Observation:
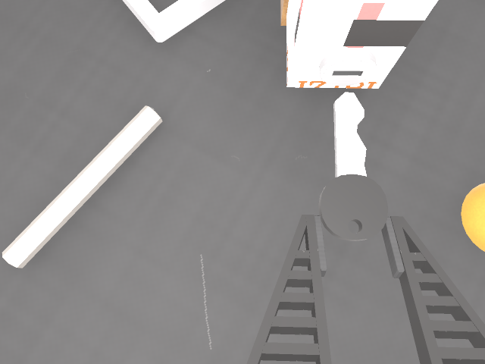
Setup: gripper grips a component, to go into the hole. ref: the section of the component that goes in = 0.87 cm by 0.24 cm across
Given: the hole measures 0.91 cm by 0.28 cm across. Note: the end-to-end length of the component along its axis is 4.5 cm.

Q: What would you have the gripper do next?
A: It's lined up and straight, so slide it straight in.

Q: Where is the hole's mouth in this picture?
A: (347, 73)

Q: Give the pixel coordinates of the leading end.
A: (348, 94)

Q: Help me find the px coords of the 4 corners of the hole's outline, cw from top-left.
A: (333, 70), (363, 70), (360, 75), (331, 75)

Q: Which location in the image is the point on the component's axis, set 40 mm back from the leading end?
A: (353, 224)

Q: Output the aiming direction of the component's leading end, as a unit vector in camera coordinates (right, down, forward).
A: [0.03, -0.97, 0.25]

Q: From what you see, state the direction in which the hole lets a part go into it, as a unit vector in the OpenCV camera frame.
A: [0.03, -0.97, 0.24]

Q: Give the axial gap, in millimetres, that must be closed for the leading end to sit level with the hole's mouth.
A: 7 mm

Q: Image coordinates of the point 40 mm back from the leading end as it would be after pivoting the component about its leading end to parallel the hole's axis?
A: (354, 224)

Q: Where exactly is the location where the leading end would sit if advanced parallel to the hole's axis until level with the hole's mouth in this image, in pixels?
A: (347, 73)
